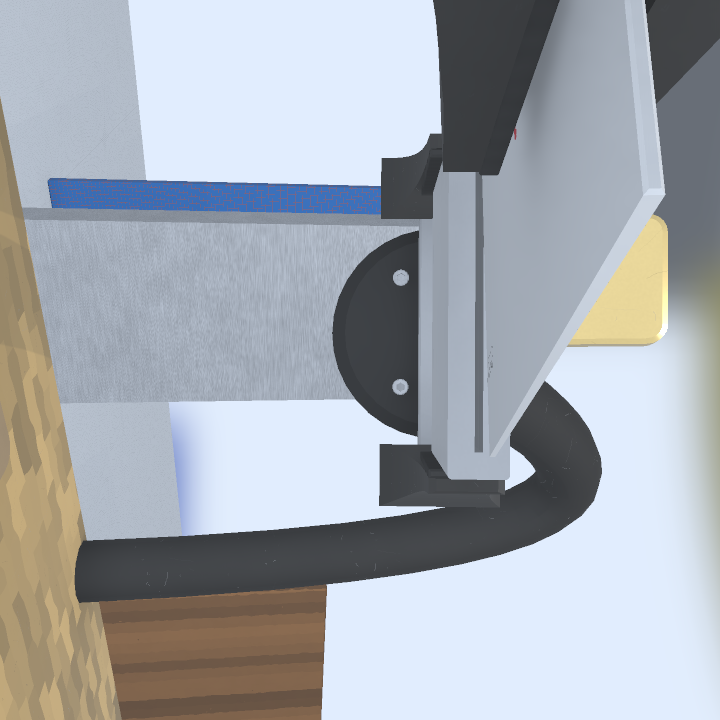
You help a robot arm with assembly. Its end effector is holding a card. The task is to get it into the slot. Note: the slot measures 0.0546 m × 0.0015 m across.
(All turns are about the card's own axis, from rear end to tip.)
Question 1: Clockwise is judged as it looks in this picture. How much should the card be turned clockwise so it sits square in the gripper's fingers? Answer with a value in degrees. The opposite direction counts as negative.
-1

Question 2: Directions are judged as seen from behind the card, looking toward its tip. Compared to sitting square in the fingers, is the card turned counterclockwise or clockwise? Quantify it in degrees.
1 deg clockwise

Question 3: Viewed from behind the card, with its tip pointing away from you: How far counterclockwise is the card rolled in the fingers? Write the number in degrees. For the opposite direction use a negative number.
-1

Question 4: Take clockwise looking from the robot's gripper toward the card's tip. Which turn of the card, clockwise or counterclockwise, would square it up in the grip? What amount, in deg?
1 deg counterclockwise

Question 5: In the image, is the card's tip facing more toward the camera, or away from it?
Away
